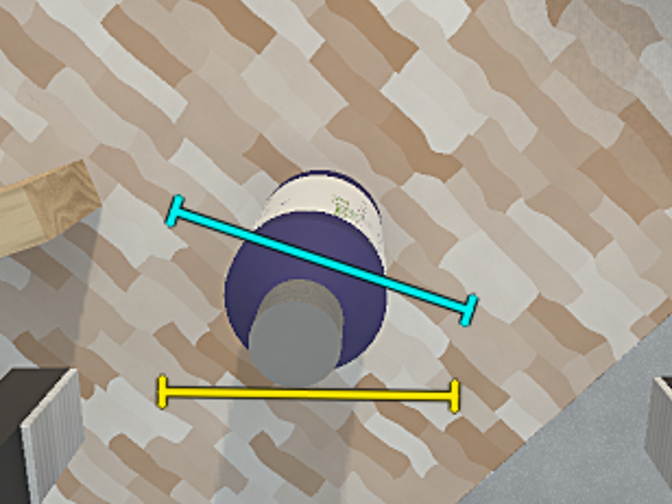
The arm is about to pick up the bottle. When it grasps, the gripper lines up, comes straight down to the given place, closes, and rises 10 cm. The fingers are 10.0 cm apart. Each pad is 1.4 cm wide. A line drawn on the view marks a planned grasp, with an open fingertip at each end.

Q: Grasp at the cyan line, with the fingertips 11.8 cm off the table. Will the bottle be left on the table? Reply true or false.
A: true
